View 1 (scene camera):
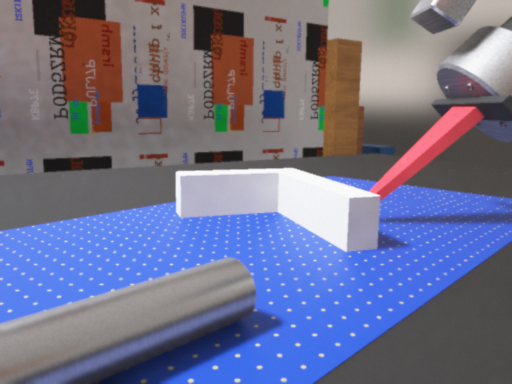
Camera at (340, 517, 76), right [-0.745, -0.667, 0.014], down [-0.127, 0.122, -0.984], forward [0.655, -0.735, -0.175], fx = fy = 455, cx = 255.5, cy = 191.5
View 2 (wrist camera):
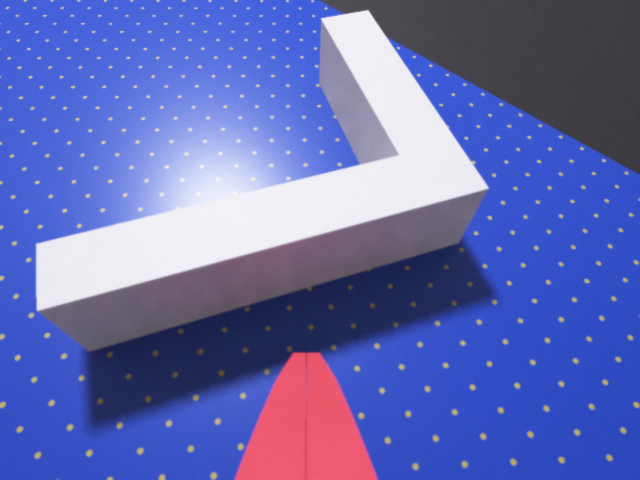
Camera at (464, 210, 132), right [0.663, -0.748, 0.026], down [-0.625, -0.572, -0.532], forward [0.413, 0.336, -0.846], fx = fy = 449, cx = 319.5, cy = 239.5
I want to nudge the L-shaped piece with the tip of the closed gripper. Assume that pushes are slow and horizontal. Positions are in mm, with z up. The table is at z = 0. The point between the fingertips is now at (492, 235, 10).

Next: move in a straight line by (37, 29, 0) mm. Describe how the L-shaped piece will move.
It slides along with almost no turn.

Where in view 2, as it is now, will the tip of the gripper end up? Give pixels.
(318, 220)

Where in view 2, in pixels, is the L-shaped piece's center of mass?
(320, 185)

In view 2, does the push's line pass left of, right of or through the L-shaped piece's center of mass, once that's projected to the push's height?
Through it
